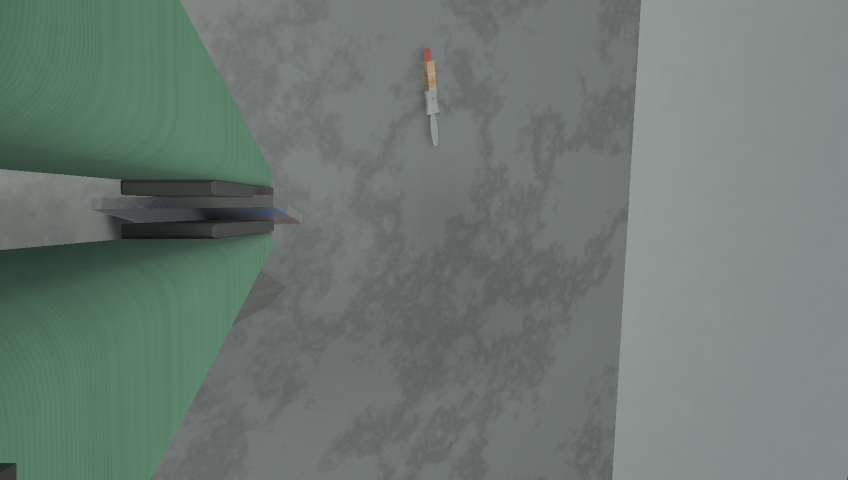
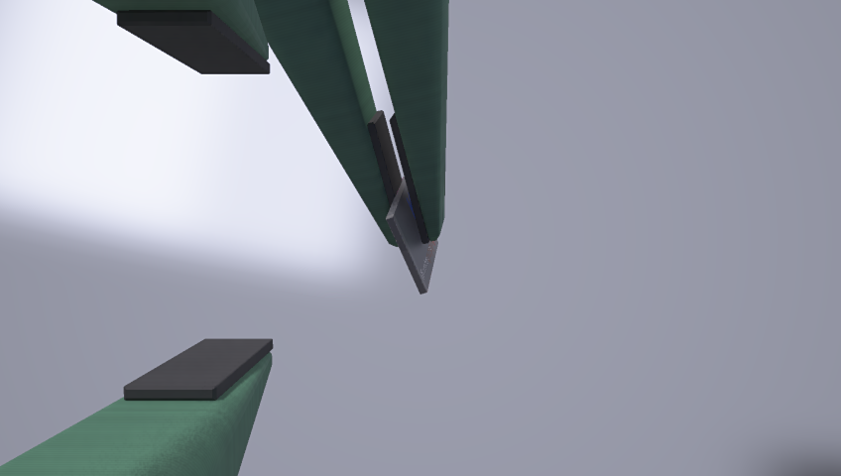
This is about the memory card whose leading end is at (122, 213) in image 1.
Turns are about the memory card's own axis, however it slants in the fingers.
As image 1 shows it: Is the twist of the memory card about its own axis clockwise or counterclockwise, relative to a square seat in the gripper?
clockwise
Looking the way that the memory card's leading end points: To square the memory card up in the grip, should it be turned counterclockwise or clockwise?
counterclockwise
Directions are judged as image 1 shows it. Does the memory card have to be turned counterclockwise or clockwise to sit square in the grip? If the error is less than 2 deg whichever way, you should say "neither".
counterclockwise
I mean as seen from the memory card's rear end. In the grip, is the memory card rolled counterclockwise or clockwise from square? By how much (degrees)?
8 deg clockwise
